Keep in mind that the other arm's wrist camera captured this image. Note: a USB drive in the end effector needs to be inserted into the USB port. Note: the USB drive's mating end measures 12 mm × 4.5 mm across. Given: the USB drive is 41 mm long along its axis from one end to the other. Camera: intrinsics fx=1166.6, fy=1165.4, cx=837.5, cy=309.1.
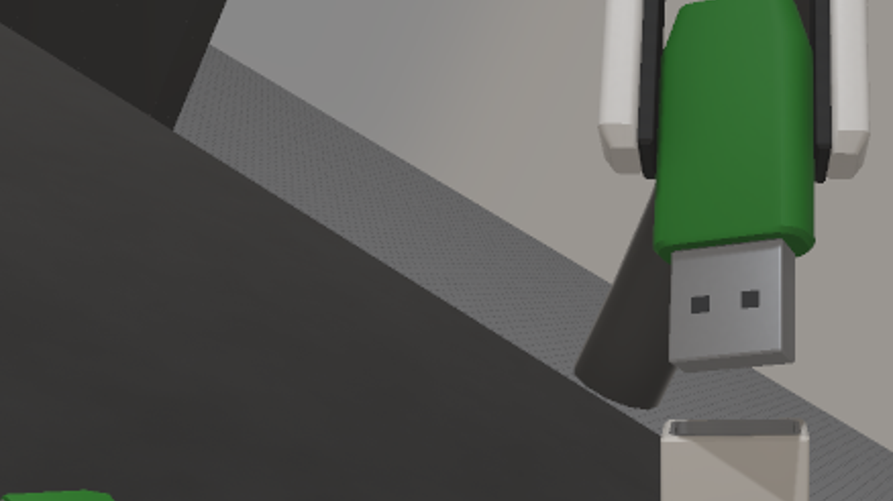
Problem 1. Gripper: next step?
Swing the USB drive's rear end 28.2 degrees toward the viewer, pivoting on its tip. Roll it 20.2 degrees anticlockwise, as seen from its rear end. Move the USB drive 7.0 mm away from the viewer. Then guide it straight in.

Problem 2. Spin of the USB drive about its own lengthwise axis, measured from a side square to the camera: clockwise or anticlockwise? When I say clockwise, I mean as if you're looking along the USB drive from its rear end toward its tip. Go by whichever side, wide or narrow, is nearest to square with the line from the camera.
Clockwise

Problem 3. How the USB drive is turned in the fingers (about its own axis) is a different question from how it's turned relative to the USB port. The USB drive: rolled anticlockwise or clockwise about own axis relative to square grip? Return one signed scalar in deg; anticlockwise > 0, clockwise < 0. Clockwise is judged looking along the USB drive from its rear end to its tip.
-20.2

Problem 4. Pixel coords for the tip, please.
(731, 362)

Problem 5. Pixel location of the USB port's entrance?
(735, 427)

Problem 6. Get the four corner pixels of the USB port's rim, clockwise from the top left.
(676, 421), (793, 421), (796, 433), (674, 434)

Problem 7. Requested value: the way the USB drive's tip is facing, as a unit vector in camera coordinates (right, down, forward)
[0.01, 0.94, -0.33]

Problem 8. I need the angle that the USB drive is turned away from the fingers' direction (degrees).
0.0

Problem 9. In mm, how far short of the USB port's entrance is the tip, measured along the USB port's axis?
8.5 mm

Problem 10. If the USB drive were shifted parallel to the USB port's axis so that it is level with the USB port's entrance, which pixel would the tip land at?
(731, 445)
